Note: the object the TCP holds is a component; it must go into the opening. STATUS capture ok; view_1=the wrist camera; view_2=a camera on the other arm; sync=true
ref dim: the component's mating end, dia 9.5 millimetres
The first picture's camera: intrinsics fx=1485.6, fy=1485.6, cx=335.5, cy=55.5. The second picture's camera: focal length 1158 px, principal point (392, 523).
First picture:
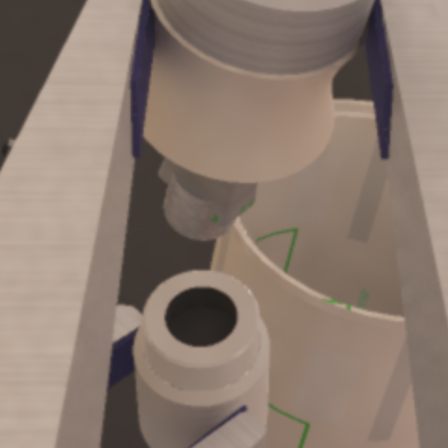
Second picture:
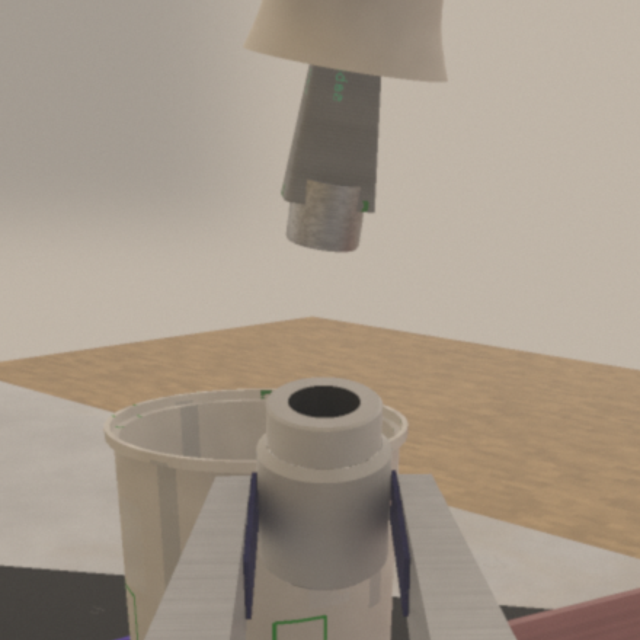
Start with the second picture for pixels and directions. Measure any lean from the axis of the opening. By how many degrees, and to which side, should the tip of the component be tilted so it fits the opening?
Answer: 8° to the right
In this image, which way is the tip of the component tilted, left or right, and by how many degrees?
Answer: Left, 8 degrees
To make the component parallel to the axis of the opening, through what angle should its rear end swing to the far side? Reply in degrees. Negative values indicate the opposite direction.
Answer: -7
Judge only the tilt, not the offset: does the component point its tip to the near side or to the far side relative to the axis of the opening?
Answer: near side
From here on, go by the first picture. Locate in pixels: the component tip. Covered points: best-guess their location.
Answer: (199, 211)
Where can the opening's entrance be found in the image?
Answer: (201, 316)
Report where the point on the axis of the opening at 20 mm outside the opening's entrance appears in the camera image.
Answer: (199, 226)
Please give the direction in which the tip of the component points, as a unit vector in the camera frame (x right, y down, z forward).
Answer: [-0.24, 0.68, 0.69]
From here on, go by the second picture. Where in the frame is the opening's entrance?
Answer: (324, 401)
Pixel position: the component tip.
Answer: (322, 243)
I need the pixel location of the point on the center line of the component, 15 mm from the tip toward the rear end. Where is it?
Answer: (338, 121)
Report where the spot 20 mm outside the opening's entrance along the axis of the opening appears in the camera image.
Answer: (324, 262)
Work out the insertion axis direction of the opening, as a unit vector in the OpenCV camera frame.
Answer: [-0.03, 0.84, 0.54]
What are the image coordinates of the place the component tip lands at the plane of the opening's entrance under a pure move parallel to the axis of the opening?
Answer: (322, 400)
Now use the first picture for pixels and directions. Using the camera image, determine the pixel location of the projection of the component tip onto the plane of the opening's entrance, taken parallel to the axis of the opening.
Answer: (202, 313)
